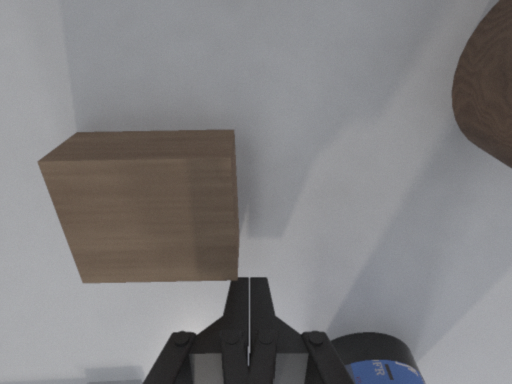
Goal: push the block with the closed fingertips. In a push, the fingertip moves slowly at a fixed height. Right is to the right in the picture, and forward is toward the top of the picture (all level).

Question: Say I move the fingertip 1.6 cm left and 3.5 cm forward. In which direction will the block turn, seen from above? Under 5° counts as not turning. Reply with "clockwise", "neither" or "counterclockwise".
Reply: counterclockwise

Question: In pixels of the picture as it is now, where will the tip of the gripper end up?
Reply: (200, 227)

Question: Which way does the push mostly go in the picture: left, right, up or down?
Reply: up

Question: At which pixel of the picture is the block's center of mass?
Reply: (157, 207)
